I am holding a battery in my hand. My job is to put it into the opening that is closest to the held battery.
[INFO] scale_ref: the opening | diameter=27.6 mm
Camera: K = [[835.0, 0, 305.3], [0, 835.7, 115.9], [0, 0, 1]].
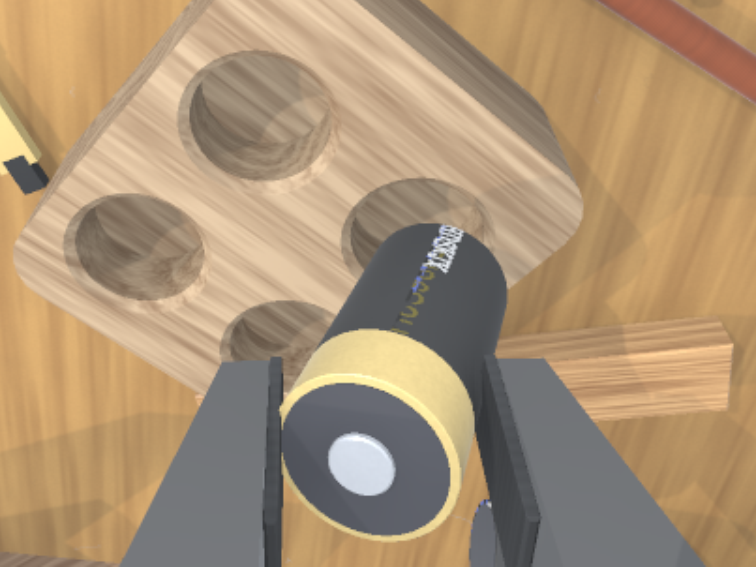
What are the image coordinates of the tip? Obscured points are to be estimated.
(437,286)
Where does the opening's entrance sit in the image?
(417,243)
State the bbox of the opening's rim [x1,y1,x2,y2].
[350, 186, 485, 295]
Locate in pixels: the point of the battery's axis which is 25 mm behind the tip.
(406,359)
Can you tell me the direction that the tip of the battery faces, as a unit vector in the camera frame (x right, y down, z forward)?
[0.34, -0.28, 0.90]
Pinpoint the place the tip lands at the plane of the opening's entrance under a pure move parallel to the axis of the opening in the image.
(429,235)
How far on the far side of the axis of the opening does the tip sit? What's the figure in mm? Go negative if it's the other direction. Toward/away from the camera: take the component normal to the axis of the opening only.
-1.6
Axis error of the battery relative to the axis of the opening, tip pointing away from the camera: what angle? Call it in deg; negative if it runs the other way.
13
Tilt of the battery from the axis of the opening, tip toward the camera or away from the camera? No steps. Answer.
Away
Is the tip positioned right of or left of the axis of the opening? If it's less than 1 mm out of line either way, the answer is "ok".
Right
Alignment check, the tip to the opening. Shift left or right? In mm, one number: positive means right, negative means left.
-2.6
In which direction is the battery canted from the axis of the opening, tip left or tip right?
Right
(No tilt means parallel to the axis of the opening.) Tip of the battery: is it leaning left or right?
Right.
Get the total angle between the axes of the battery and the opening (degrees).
20
